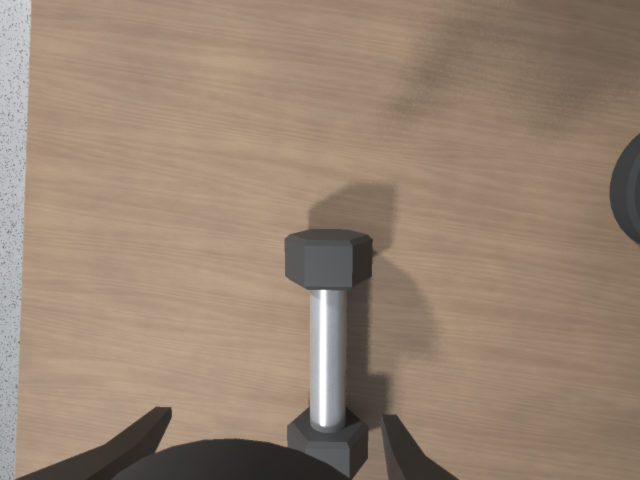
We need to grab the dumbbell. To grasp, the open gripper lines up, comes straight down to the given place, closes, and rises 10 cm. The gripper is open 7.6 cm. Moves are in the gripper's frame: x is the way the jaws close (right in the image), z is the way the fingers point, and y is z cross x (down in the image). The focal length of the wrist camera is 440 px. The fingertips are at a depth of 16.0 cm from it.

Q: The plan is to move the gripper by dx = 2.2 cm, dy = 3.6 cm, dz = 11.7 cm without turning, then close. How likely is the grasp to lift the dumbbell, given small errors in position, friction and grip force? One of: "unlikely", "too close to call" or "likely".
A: unlikely
